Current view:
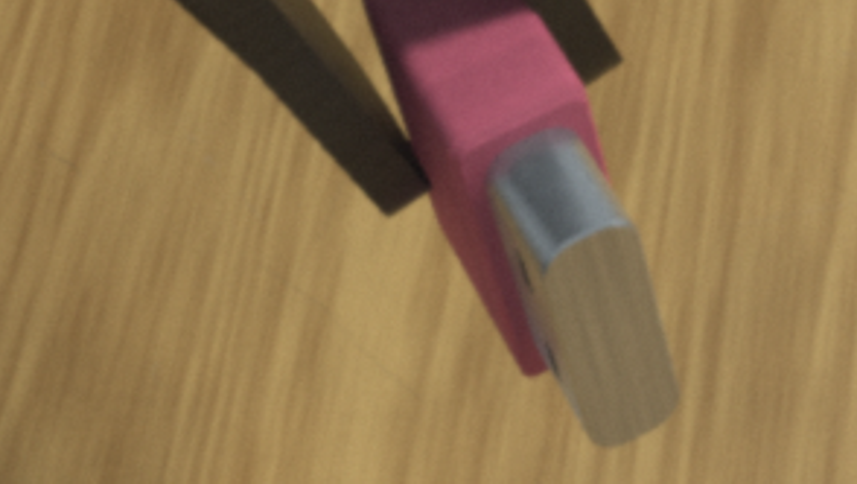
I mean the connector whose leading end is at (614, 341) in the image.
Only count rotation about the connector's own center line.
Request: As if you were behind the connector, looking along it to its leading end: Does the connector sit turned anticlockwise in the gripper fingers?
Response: yes
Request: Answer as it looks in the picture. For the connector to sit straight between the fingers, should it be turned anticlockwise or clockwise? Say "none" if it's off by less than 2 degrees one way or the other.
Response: anticlockwise
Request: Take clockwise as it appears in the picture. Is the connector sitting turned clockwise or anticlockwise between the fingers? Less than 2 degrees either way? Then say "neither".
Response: clockwise
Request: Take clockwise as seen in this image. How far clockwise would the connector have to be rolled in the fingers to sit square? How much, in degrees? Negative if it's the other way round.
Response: -12.3
